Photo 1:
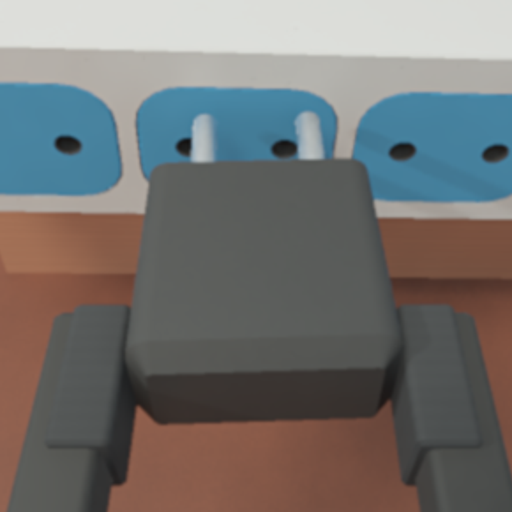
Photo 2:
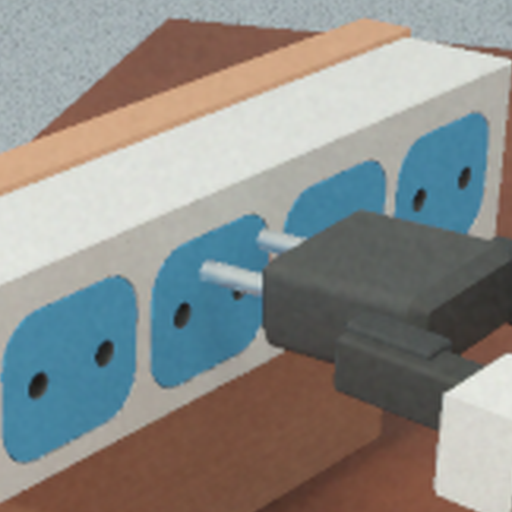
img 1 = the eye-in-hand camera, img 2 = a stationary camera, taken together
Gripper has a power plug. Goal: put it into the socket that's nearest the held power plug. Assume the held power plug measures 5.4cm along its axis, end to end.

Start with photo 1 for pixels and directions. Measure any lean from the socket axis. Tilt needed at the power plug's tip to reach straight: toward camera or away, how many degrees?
Toward, 2°

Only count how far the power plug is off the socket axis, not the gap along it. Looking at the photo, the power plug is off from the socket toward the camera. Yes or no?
Yes

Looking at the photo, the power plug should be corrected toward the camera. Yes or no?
No

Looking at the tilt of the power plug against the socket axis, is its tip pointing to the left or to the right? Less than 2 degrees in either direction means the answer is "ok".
ok

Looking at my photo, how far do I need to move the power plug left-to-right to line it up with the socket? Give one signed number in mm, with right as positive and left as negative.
-3.8 mm

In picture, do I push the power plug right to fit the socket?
No

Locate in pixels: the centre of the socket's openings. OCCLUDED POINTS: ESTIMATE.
(236, 148)

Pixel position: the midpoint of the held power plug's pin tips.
(256, 120)

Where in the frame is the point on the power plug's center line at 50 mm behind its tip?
(264, 366)

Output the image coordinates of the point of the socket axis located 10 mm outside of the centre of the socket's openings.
(236, 185)

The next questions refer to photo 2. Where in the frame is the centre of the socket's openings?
(211, 301)

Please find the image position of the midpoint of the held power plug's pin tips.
(233, 254)

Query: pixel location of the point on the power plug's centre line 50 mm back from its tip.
(450, 311)

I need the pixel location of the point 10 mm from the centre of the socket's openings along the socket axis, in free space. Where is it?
(251, 314)

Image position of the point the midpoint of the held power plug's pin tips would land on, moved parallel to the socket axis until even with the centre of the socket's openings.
(224, 251)

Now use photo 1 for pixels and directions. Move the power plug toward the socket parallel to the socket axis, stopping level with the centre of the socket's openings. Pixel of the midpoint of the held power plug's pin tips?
(256, 111)

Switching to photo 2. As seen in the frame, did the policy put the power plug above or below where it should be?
Above
